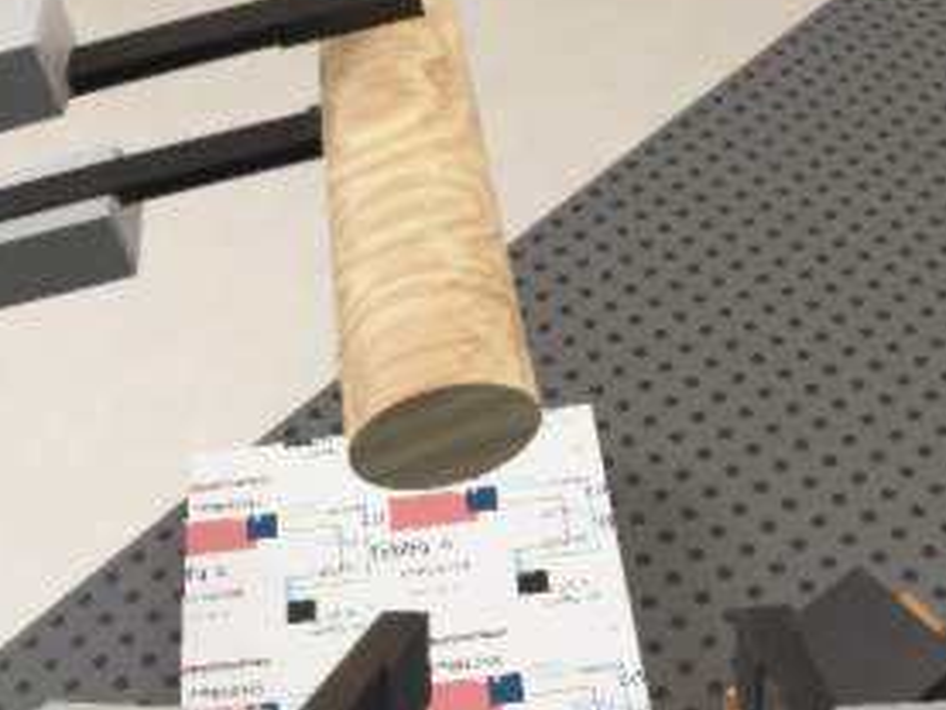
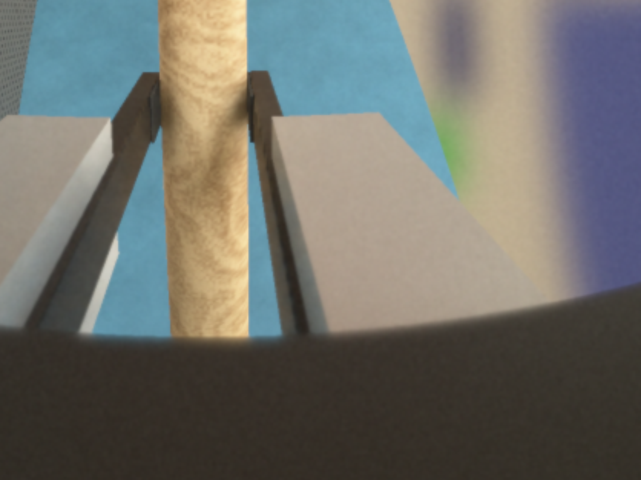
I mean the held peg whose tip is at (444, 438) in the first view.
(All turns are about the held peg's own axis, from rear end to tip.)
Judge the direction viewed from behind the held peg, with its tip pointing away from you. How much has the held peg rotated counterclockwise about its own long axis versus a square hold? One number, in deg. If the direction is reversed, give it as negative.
-10
